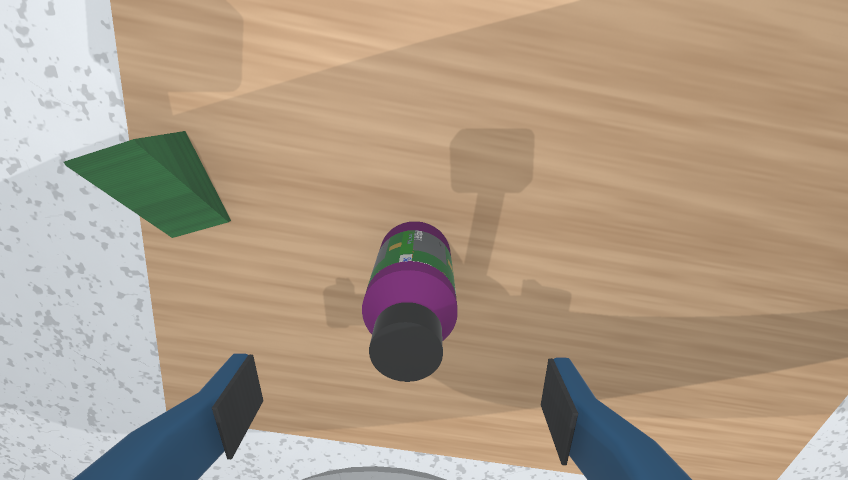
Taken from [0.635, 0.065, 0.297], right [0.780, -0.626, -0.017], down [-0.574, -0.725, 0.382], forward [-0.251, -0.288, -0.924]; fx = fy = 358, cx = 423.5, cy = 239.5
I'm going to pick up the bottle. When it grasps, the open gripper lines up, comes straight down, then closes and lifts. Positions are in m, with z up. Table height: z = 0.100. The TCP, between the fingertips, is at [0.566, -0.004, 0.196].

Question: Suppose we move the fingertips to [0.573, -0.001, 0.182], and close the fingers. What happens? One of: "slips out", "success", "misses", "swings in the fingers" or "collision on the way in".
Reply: success

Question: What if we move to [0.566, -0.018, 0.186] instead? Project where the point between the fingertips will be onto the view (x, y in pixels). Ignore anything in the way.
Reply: [425, 384]

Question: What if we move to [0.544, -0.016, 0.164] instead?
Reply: [386, 366]

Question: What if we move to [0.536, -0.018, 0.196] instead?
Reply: [364, 438]

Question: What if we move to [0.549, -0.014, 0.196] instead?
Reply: [383, 416]
